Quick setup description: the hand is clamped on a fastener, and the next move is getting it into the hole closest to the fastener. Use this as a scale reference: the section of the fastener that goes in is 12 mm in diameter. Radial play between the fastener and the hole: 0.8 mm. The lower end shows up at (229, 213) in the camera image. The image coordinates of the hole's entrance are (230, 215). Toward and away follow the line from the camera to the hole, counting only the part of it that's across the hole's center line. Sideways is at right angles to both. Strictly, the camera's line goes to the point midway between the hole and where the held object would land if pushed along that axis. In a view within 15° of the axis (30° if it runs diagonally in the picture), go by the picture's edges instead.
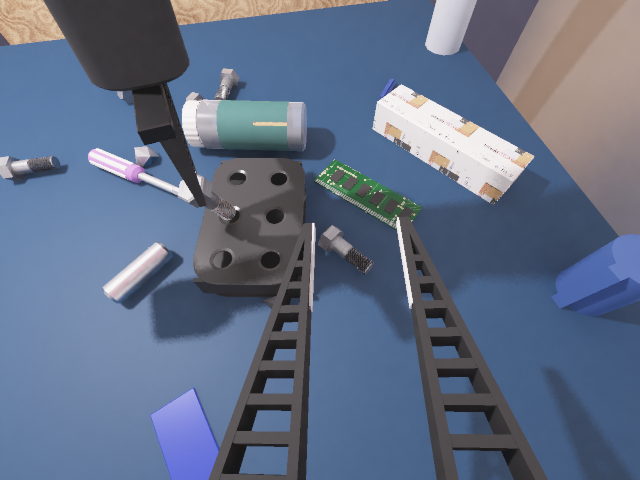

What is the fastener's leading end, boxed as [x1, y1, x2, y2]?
[222, 206, 236, 220]
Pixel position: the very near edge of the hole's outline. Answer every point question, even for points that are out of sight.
(233, 221)
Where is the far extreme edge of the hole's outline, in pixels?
(227, 208)
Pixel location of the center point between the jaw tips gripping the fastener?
(199, 192)
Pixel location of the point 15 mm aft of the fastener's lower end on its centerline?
(217, 205)
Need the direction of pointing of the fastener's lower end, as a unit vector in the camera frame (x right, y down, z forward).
[0.32, 0.32, 0.89]
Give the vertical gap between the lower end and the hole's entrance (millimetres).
2
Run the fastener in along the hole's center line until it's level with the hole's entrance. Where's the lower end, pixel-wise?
(230, 215)
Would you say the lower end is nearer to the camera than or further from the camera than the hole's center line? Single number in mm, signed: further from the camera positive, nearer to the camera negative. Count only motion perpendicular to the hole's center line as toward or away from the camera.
0
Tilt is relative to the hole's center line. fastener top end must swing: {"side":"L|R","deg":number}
{"side":"R","deg":21}
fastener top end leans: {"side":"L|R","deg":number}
{"side":"L","deg":21}
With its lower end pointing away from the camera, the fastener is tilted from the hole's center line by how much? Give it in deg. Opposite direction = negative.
0
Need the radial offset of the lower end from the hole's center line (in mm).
0
